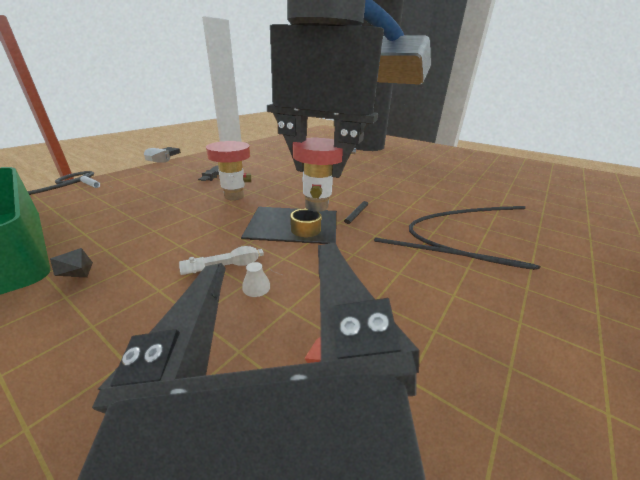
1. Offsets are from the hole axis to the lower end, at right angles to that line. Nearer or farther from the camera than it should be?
farther
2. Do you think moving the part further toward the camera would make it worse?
No
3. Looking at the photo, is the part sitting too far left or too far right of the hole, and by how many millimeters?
Too far right, 10.2 mm
